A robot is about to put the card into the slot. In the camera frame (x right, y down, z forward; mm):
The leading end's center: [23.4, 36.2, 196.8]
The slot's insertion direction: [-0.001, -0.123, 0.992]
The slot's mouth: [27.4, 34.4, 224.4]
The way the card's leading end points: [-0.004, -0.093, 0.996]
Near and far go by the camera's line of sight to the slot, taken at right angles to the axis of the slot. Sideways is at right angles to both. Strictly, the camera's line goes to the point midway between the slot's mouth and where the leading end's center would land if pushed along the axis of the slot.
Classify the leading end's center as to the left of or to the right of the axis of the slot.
Left
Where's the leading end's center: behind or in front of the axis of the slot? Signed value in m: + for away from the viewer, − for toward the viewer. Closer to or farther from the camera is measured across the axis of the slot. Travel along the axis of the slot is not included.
-0.003
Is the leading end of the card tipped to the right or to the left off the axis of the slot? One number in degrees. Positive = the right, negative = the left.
-0.8
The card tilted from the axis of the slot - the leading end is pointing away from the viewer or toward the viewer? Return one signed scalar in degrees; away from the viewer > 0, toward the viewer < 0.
1.6
